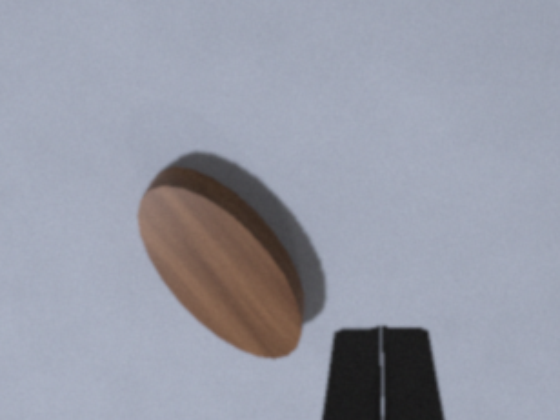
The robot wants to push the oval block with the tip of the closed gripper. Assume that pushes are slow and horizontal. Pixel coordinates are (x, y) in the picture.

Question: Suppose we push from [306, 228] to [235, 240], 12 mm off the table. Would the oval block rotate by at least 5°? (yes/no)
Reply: yes
